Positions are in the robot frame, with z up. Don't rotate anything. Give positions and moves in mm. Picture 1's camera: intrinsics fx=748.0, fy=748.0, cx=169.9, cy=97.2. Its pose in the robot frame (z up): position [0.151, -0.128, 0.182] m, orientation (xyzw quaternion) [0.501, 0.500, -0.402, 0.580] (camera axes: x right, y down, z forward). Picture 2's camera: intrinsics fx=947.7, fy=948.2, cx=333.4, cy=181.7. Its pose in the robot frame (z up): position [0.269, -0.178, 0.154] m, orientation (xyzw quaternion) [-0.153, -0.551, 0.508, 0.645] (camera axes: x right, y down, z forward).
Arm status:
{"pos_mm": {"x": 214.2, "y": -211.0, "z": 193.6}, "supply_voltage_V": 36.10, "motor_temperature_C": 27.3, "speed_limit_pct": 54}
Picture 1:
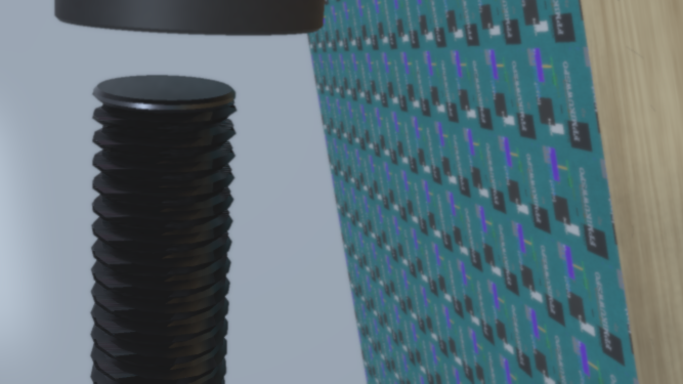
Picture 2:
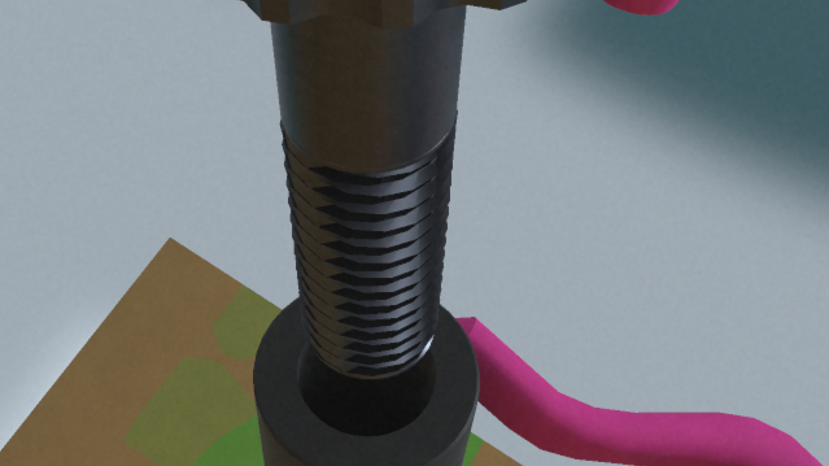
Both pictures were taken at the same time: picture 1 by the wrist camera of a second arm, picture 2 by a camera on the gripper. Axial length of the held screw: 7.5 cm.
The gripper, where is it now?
{"x": 214.2, "y": -211.0, "z": 193.6}
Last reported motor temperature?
27.3 C
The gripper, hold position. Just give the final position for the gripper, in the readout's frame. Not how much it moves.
{"x": 214.2, "y": -211.0, "z": 193.6}
